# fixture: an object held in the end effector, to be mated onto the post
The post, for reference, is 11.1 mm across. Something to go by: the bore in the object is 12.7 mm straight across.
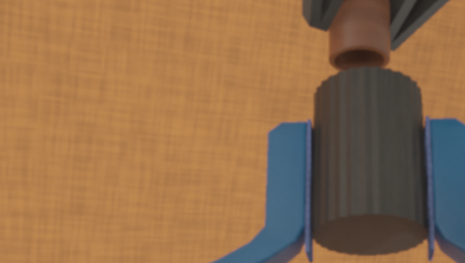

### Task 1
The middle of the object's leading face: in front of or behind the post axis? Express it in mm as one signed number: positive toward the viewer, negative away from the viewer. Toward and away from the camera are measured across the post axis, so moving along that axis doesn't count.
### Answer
3

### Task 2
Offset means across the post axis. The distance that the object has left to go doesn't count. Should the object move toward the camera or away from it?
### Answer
away

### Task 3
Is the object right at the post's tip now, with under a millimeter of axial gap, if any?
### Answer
no

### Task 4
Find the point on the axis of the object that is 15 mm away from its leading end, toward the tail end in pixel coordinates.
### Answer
[369, 176]

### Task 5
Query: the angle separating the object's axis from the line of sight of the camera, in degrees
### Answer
58

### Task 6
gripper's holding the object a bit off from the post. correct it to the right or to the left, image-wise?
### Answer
to the left

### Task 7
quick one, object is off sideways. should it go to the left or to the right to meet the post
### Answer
to the left

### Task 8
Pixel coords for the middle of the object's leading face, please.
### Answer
[367, 97]

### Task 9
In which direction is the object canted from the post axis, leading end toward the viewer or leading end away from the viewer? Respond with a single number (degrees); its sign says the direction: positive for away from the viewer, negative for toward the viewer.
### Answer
9

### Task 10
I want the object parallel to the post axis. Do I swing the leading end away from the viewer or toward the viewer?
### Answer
toward

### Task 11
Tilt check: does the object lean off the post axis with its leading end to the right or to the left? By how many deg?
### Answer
0°

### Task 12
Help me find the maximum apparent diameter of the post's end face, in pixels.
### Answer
62

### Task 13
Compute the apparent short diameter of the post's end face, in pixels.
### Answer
28

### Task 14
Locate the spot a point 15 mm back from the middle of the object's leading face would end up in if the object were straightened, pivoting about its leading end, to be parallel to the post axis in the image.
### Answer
[368, 181]

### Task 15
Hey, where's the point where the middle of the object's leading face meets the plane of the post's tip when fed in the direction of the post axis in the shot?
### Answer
[367, 52]

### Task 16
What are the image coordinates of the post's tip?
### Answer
[359, 61]

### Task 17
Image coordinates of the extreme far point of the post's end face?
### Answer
[359, 74]
